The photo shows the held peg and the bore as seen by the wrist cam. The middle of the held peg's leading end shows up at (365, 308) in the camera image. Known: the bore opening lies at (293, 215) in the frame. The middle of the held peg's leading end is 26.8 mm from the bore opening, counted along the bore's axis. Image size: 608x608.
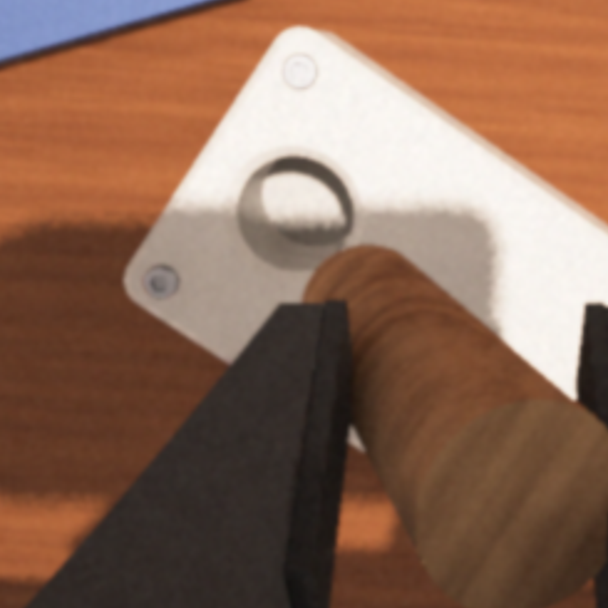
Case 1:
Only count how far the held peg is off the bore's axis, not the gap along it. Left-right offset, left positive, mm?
-13.0 mm

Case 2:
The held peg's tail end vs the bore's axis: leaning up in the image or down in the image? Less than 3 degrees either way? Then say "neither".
neither

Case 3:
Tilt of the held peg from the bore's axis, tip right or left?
Left

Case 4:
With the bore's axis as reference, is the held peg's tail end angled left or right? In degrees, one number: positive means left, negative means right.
-17.1

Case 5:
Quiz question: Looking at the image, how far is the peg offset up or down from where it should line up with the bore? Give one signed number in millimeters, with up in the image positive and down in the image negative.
-6.8 mm

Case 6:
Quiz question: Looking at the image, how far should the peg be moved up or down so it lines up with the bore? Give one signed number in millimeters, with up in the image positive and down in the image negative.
+6.8 mm

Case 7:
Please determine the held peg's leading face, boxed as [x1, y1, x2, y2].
[300, 244, 428, 370]

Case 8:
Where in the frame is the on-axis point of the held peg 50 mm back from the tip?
(503, 481)

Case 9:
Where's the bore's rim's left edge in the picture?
(234, 215)

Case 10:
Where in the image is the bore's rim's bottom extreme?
(295, 273)

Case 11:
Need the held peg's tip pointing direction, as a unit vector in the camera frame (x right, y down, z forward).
[-0.29, -0.16, 0.94]

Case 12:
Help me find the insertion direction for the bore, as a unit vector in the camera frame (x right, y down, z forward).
[0.00, -0.16, 0.99]

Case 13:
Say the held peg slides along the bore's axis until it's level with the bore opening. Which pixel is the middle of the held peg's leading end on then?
(384, 261)
